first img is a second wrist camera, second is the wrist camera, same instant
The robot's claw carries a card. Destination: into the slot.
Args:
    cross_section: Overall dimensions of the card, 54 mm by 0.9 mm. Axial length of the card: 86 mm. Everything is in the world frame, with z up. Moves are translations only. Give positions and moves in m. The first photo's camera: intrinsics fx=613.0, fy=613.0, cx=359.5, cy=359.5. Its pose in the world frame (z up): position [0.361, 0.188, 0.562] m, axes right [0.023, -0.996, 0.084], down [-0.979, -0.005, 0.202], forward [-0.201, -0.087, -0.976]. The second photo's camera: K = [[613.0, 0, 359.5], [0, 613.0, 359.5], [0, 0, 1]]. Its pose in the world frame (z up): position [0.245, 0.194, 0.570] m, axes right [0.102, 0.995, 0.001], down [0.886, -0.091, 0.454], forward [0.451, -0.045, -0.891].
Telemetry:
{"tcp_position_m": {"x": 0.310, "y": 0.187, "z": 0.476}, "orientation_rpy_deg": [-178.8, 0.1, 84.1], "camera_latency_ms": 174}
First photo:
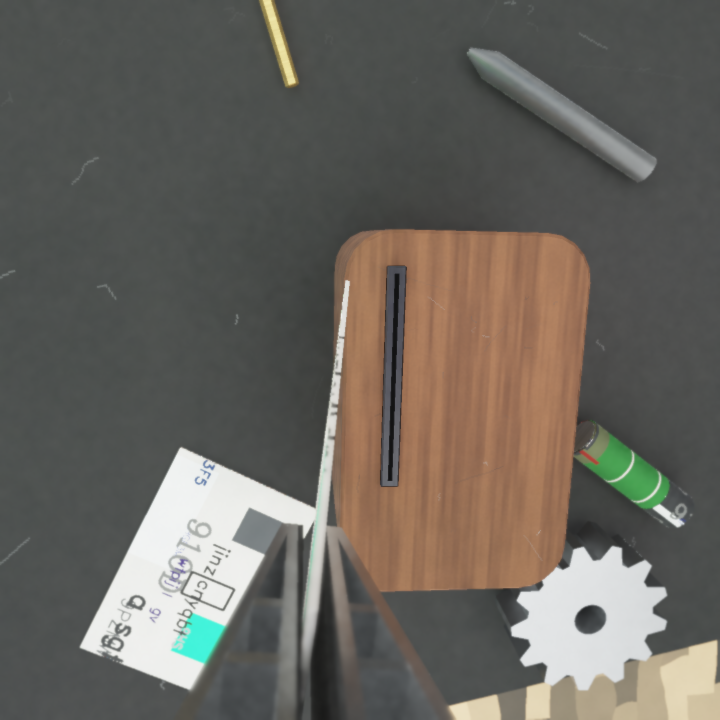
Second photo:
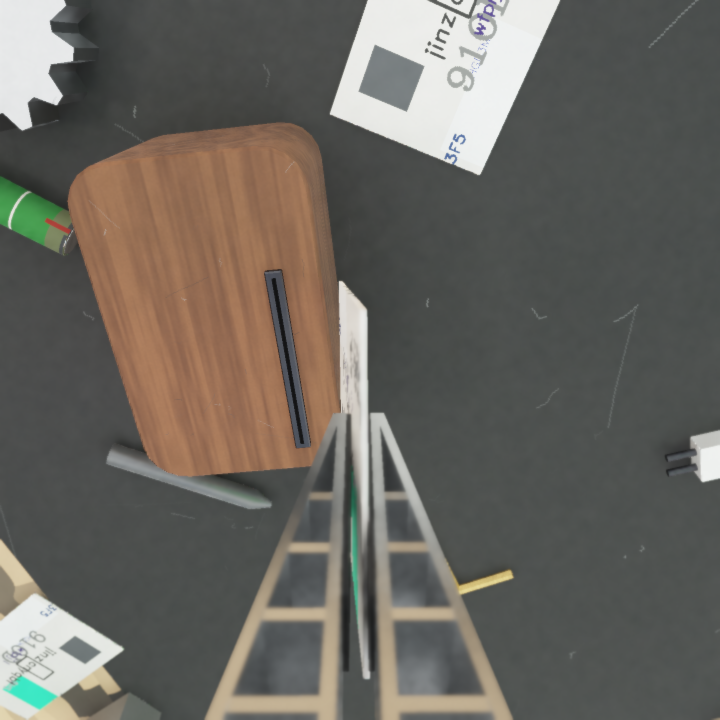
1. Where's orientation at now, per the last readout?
[-178.8, 0.1, 84.1]
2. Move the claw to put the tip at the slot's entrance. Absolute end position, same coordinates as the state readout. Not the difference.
{"x": 0.309, "y": 0.171, "z": 0.467}
